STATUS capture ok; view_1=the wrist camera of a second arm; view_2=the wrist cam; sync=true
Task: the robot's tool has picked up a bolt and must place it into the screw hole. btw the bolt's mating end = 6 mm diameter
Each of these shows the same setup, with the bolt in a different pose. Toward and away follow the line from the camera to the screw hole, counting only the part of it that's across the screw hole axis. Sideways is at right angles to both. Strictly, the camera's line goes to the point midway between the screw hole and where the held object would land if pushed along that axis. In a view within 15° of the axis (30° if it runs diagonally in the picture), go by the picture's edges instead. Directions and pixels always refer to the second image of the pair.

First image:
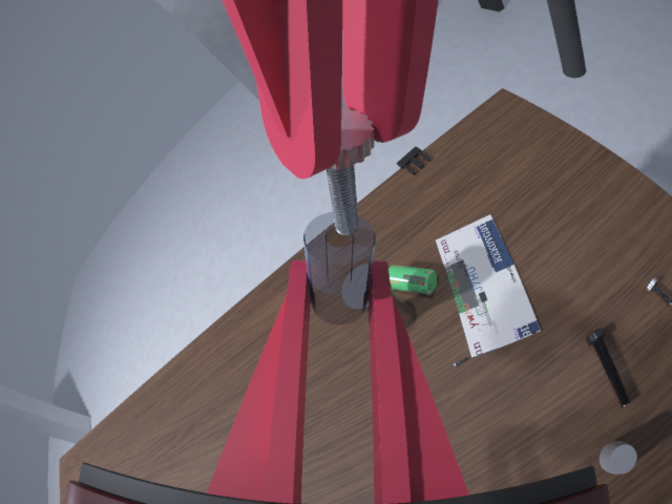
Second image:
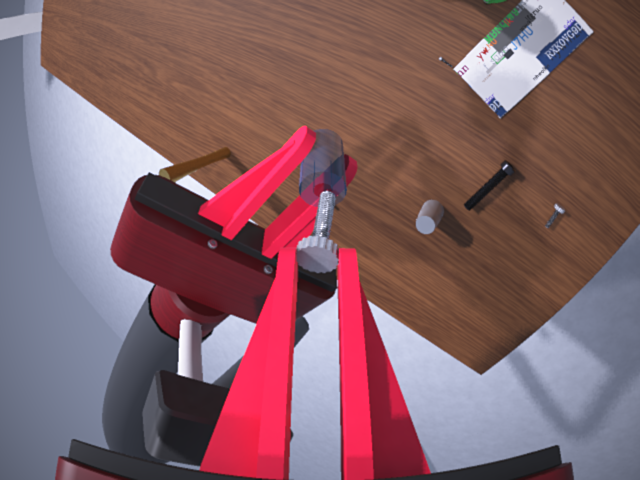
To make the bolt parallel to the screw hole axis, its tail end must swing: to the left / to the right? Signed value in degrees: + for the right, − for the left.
7

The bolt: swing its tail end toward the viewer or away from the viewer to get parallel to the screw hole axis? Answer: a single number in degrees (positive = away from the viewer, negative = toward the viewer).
-1

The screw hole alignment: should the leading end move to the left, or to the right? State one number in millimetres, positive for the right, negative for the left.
-1.9

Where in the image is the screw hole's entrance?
x=322, y=190

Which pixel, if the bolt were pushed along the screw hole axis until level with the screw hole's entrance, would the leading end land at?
x=327, y=191

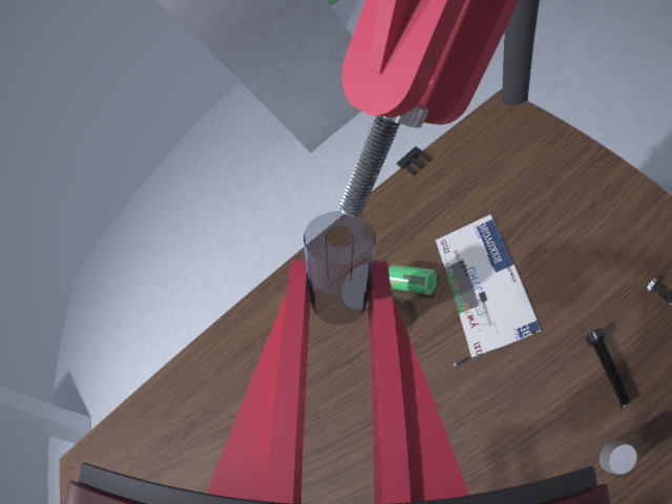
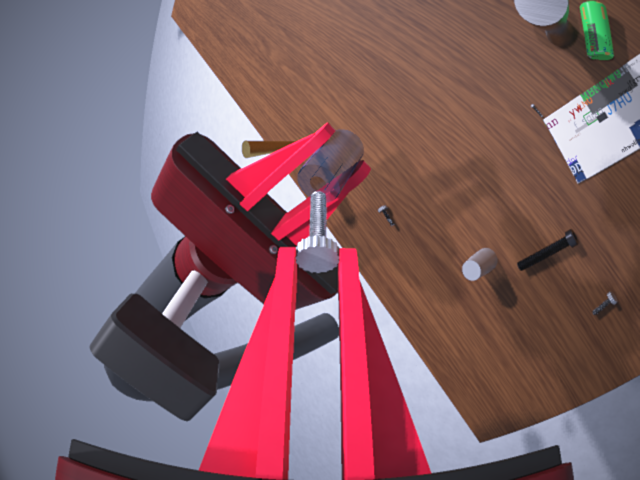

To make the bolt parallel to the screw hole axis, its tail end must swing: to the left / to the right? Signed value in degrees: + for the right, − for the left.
-22

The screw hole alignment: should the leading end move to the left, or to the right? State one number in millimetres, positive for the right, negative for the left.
-3.0

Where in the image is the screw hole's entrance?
x=318, y=184

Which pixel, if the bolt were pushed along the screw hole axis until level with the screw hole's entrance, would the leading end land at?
x=325, y=186

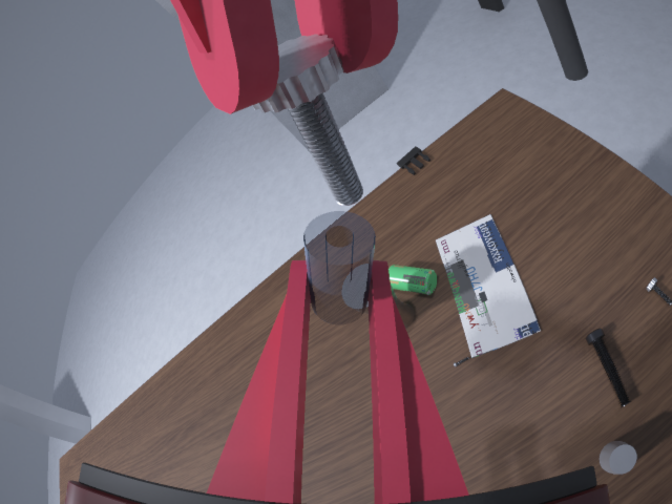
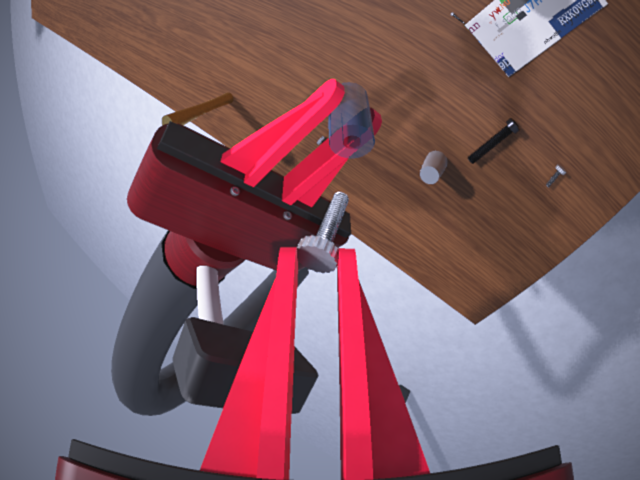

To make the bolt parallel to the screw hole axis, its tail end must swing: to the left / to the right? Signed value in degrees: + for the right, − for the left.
17

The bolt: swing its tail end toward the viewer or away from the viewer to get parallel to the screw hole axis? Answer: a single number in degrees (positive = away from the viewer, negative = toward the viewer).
9

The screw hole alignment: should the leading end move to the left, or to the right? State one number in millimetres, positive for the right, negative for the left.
5.3

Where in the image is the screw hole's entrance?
x=352, y=142

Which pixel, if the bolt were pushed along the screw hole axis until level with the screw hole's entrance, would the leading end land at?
x=339, y=156
